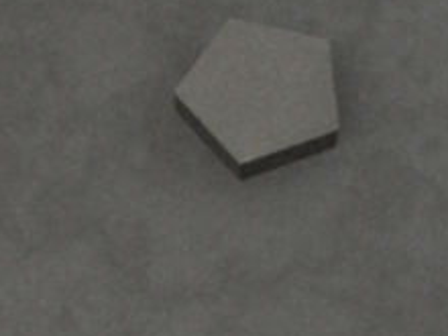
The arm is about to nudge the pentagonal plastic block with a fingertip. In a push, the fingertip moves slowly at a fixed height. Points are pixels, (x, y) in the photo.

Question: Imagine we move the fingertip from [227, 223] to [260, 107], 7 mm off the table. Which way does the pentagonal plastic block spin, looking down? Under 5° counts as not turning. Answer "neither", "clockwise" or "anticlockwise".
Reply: neither
